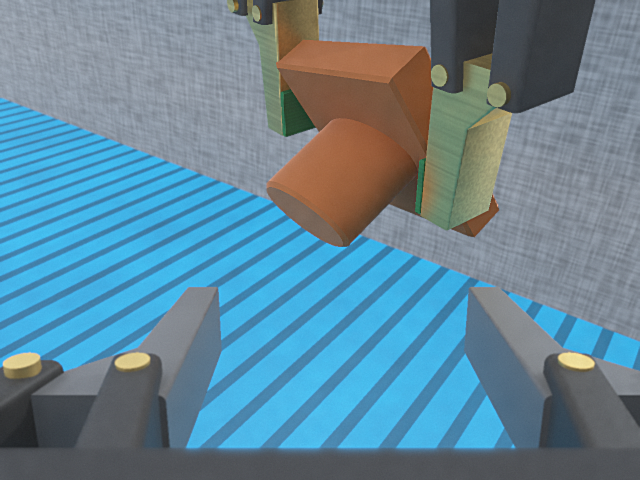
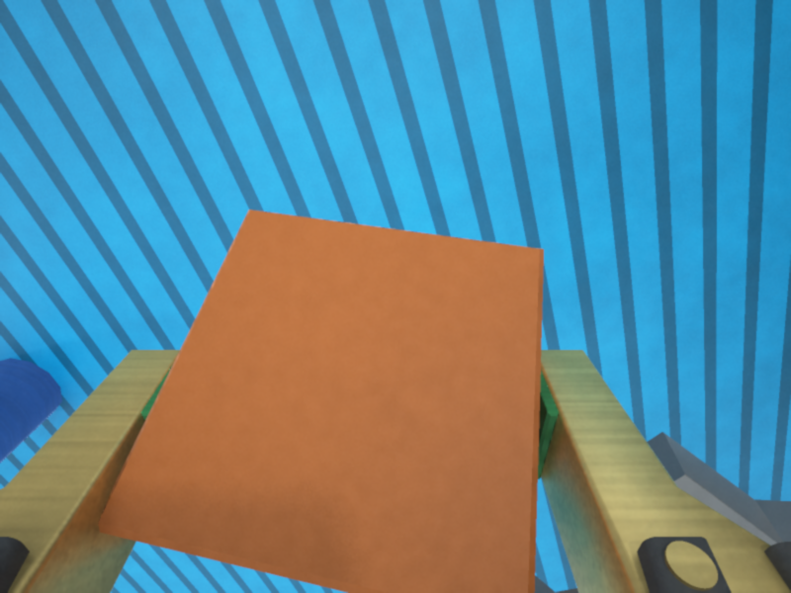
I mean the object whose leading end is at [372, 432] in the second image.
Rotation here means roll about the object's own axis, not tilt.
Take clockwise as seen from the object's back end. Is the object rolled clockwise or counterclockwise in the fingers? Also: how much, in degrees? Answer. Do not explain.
11° clockwise

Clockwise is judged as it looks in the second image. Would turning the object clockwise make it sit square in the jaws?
no
